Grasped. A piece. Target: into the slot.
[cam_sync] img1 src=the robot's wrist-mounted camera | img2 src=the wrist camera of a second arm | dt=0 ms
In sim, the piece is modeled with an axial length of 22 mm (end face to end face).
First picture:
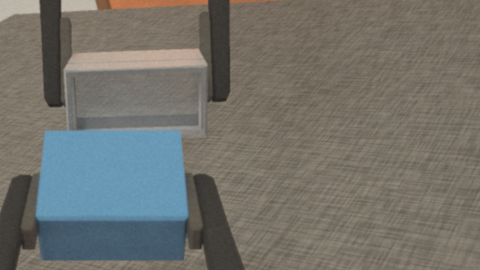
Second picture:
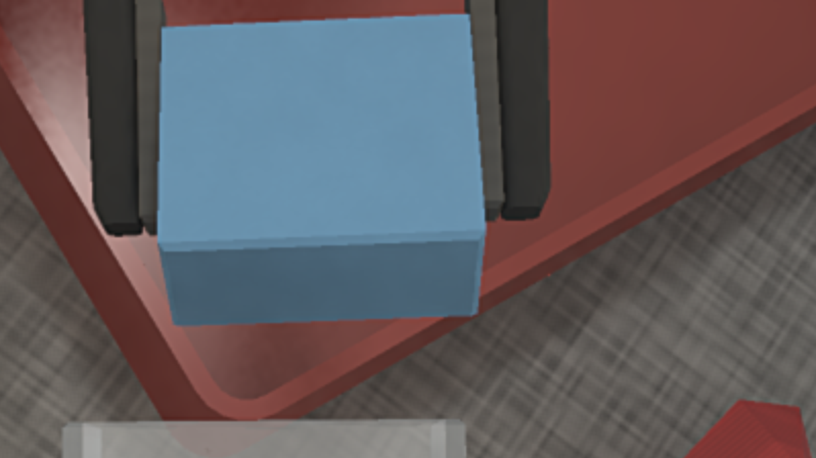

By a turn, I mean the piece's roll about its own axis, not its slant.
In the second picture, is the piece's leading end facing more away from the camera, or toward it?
Toward

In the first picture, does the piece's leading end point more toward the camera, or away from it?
Away

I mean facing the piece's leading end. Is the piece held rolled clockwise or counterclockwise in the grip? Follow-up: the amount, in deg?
0 degrees
